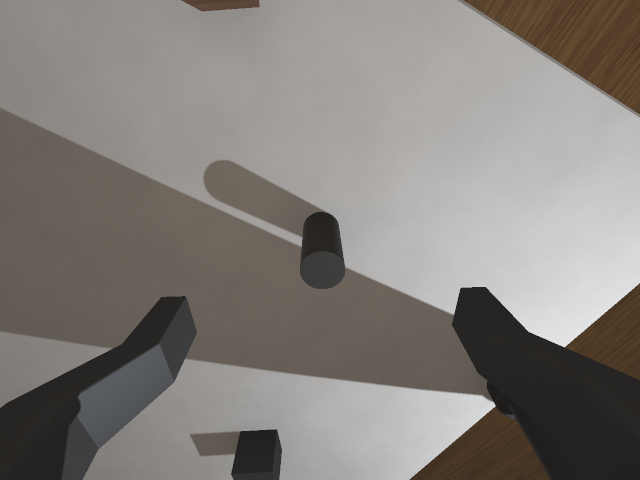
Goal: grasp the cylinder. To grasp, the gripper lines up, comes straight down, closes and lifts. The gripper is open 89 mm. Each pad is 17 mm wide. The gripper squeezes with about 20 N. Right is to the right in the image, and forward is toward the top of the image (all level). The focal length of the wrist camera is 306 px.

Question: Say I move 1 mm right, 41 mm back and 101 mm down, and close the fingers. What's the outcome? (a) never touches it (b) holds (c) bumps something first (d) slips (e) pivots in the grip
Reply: b

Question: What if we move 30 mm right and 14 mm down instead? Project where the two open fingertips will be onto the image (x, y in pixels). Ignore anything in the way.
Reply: (283, 289) and (518, 281)

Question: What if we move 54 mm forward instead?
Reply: (148, 152) and (501, 140)
